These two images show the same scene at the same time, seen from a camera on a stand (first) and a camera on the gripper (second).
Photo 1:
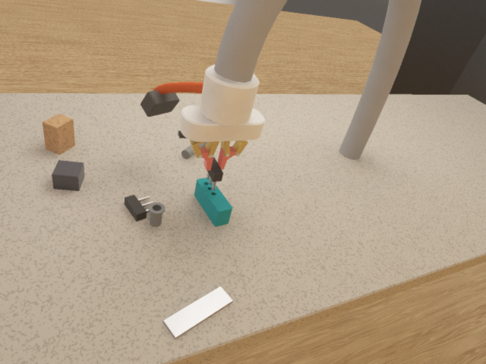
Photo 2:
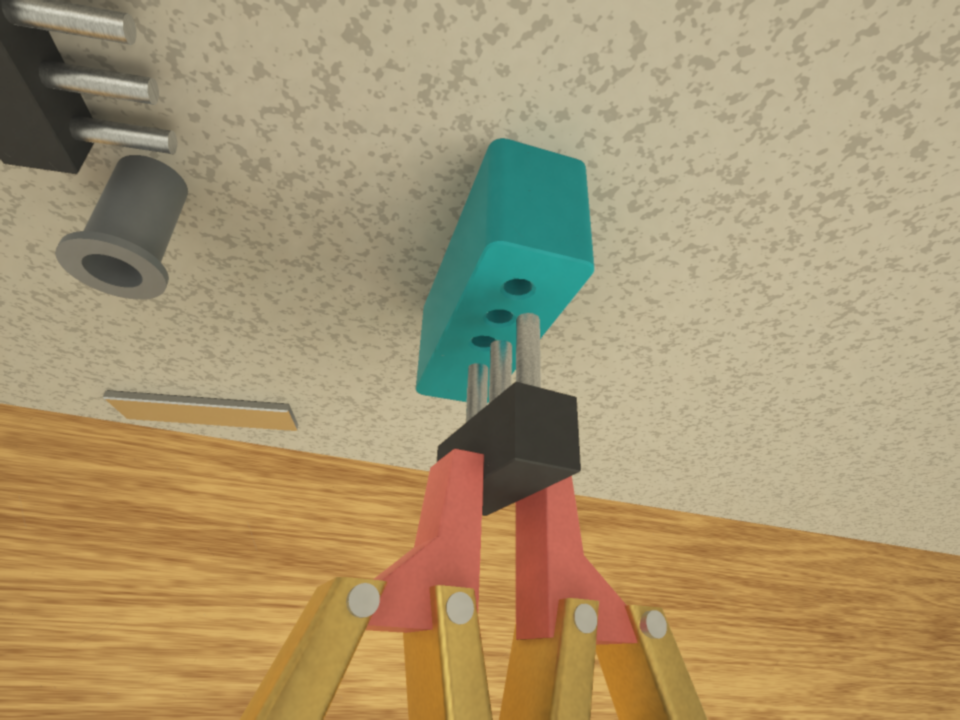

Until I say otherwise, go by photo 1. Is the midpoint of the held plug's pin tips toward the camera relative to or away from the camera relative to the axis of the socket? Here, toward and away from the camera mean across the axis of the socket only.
Away
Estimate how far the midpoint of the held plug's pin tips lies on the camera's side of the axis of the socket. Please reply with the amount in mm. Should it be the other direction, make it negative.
-0.9
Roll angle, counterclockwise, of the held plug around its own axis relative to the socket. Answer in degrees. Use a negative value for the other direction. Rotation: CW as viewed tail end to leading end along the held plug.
-8
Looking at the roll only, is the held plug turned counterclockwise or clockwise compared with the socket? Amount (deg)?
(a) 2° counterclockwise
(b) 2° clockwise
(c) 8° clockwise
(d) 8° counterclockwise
c
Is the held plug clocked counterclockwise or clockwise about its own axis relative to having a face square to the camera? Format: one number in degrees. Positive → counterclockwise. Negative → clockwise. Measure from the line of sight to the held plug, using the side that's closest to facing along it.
26
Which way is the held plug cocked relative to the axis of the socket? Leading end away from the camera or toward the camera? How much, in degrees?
0°
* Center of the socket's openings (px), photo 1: (210, 188)
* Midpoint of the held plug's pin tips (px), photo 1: (210, 183)
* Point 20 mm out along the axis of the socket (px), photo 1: (212, 177)
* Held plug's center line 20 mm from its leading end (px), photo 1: (212, 172)
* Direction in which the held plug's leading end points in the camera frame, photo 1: [-0.21, 0.78, 0.59]
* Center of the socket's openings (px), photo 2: (499, 318)
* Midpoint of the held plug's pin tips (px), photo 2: (501, 345)
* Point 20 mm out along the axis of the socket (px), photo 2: (497, 396)
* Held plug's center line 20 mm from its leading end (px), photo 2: (499, 429)
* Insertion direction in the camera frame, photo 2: [0.03, -0.87, 0.49]
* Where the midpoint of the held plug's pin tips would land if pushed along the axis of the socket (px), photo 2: (501, 316)
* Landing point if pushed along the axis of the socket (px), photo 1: (209, 187)
